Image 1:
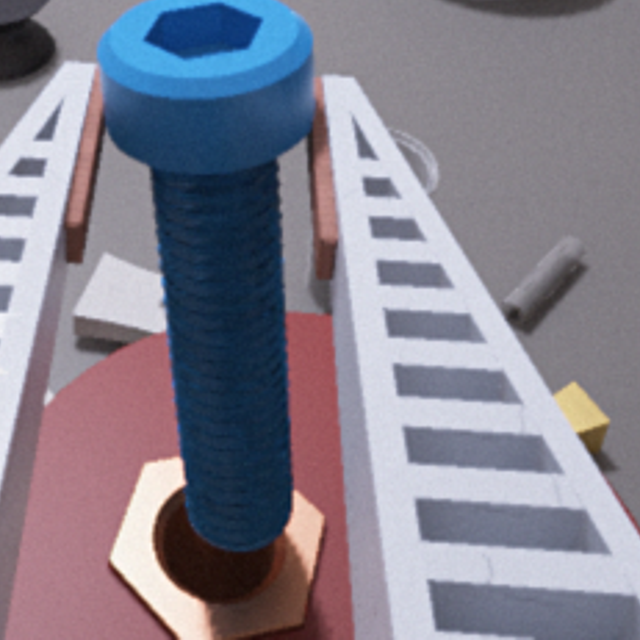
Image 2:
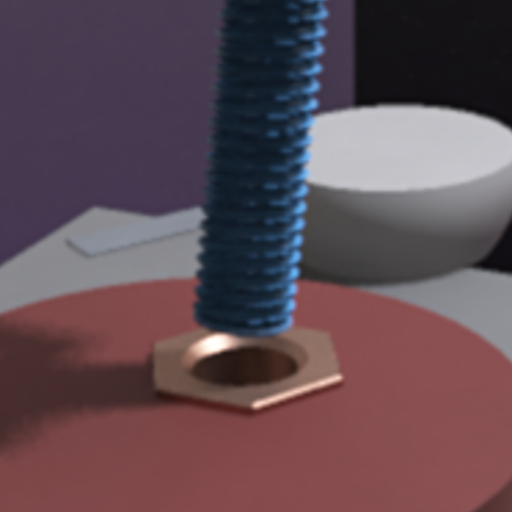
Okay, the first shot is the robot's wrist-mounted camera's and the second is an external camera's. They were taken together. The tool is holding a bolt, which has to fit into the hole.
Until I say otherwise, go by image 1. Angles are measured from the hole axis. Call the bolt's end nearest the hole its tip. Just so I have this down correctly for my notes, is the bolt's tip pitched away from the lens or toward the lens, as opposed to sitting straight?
Toward
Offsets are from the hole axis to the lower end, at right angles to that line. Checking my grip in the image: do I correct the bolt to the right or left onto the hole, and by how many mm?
Left, 3 mm
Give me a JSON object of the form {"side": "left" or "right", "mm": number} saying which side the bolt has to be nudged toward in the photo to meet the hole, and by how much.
{"side": "left", "mm": 3}
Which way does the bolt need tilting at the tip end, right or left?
Left
